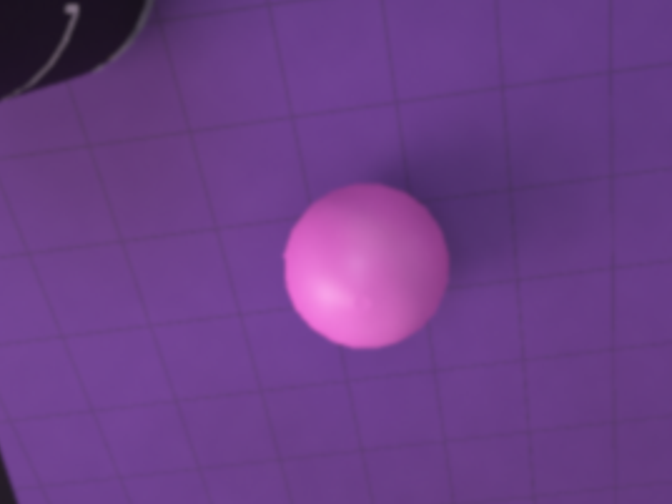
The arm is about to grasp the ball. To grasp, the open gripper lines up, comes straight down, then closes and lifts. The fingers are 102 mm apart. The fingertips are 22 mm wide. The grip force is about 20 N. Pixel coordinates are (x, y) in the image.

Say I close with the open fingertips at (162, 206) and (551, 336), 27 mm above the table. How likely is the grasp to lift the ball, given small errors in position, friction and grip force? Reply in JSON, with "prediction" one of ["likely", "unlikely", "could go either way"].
{"prediction": "could go either way"}
